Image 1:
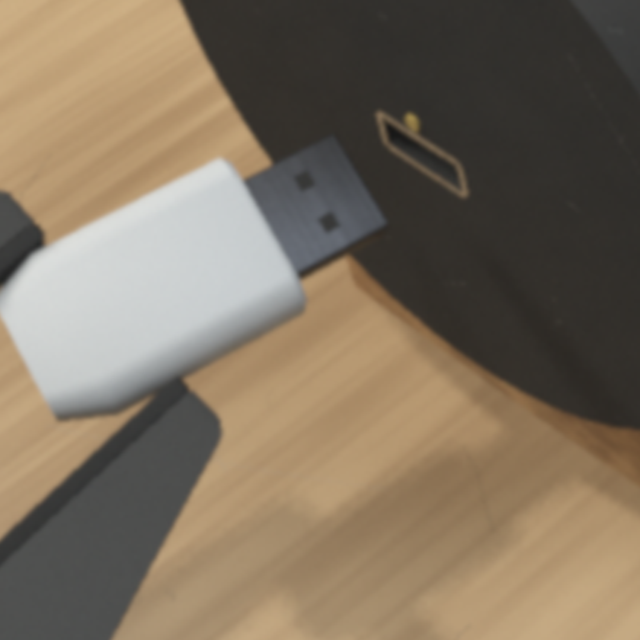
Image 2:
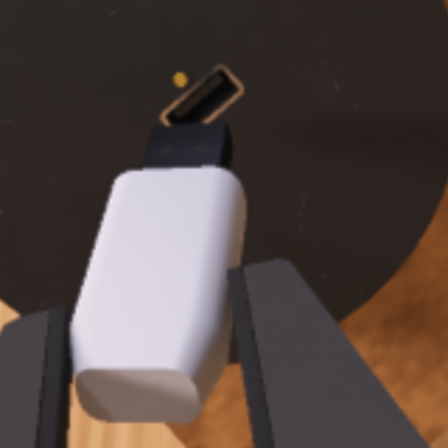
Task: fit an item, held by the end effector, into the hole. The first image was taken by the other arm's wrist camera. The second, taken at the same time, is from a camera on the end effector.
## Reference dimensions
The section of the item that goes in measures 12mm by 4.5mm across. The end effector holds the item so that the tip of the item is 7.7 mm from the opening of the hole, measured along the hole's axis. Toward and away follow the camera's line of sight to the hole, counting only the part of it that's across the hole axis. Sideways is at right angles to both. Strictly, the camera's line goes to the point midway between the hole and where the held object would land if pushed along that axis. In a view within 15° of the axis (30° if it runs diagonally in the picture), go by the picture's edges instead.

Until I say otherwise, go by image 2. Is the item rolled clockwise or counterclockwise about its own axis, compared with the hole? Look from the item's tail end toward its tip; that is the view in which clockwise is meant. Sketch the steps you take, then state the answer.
Across its tip, its midline runs from (155, 138) to (230, 134)
Matched to the hole, that would run from (164, 155) to (221, 117)
So it's rolled about 29° clockwise
So: clockwise
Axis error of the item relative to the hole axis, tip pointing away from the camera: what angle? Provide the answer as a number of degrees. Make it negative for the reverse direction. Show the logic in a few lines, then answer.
Tip at (192, 136)
30 mm back along its center line: (155, 306)
If it were straight, that would be at (203, 281)
The difference has a component of 26.7 px farther from the camera
At about 7.93 px/mm, that's 26.7 / 7.93 = 3.4 mm
Its tail end leans asin(3.4 / 30) = 7° that way, so its tip points closer to the camera
So: -7
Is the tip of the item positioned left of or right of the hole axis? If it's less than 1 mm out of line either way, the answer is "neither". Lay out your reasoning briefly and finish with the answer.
Tip at (192, 136), hole at (202, 103)
Gap along the axis ≈ 7.7 mm
Pushed straight in, it lands at (190, 107)
Its miss has a component of 12.0 px left
Scale that way ≈ 6.21 px/mm
Offset = 12.0 / 6.21 = 1.9 mm
So: left
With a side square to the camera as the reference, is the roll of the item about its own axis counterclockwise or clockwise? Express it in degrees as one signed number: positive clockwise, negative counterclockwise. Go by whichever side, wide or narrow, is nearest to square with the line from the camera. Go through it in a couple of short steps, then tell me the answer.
Across its tip, its midline runs from (155, 138) to (230, 134)
Square to the camera, that would run from (154, 124) to (231, 148)
So it's rolled about 24° counterclockwise
So: -24
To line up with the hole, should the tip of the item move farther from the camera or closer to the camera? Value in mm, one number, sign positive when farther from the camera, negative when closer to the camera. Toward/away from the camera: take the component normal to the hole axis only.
-0.6
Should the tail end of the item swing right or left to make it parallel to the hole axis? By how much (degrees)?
12 deg right
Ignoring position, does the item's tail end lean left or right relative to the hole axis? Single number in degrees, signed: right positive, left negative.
-12
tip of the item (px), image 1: (359, 184)
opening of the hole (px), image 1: (421, 154)
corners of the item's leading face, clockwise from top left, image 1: (334, 131), (389, 224), (385, 235), (331, 145)
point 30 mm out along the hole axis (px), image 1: (223, 323)
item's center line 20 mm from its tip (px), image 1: (201, 268)
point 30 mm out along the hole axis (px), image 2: (214, 231)
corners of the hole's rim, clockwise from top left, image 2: (163, 116), (220, 67), (241, 89), (183, 138)
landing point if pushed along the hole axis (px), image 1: (409, 142)
